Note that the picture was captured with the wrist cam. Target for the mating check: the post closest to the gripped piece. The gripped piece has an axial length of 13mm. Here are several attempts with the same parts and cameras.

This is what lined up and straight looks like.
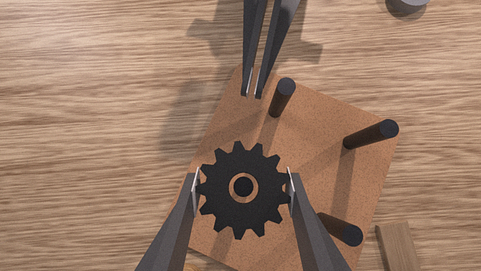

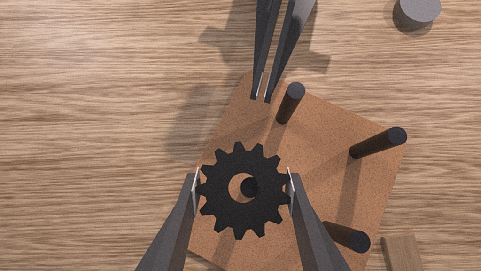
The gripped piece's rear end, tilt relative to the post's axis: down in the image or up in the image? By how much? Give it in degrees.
Down, 5°

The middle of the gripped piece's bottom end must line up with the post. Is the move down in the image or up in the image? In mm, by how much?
Up, 1 mm
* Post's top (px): (250, 187)
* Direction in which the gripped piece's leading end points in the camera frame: [-0.03, 0.16, 0.99]

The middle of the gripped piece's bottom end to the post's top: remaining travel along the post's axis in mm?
Unclear when looking along the axis: probably 17 to 34 mm. A side view would help.

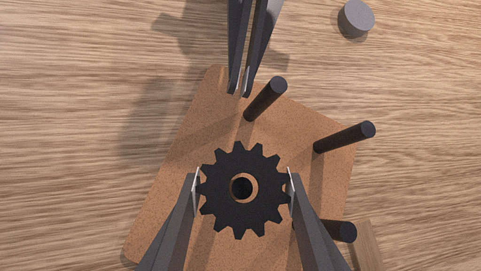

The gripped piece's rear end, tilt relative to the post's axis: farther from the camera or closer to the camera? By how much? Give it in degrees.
Closer, 17°

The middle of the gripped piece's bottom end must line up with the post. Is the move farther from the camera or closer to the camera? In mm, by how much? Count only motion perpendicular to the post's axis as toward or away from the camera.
Farther, 2 mm
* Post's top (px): (242, 188)
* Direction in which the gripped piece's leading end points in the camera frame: [0.00, 0.18, 0.98]
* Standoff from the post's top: 9 mm

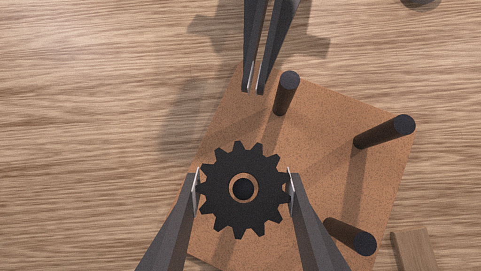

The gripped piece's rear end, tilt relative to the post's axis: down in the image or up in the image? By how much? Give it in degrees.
0°

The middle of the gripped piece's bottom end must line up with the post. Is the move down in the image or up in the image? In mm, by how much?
Down, 1 mm
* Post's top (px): (243, 189)
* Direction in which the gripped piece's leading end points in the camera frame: [0.00, 0.20, 0.98]

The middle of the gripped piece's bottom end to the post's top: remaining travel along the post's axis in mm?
Unclear when looking along the axis: probably 6 to 21 mm. A side view would help.

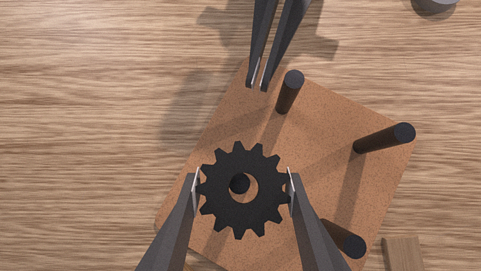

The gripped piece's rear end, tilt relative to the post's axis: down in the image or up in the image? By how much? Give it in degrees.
0°

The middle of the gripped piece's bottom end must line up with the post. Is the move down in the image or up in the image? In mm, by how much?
Up, 2 mm
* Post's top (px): (239, 183)
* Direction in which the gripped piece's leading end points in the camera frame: [0.00, 0.18, 0.98]

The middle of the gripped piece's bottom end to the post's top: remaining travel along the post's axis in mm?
Unclear when looking along the axis: probably 7 to 22 mm. A side view would help.

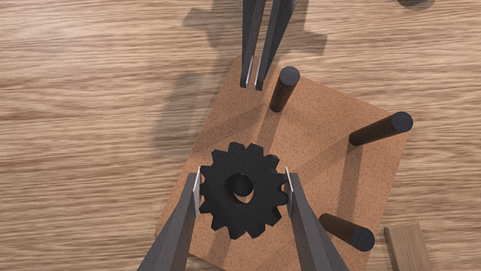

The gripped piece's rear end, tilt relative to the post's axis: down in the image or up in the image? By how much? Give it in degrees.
Down, 2°

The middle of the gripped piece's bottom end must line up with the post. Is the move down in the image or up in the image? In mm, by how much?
Up, 1 mm
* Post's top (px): (242, 185)
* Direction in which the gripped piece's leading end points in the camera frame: [0.32, 0.15, 0.94]

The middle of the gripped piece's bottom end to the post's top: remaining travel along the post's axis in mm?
Unclear when looking along the axis: probably 4 to 19 mm. A side view would help.

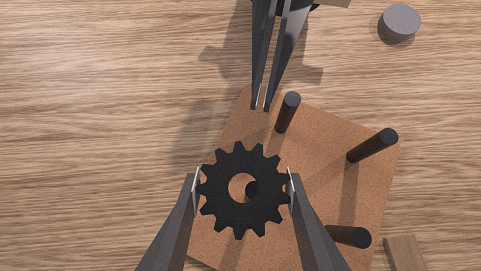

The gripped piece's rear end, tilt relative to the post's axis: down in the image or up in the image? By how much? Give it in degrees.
Down, 8°

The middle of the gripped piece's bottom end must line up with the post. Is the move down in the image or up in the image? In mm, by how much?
Up, 2 mm
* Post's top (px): (254, 190)
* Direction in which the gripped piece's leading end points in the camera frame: [-0.03, 0.17, 0.98]

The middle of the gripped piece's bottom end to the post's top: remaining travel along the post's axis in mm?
Unclear when looking along the axis: probably 26 to 43 mm. A side view would help.
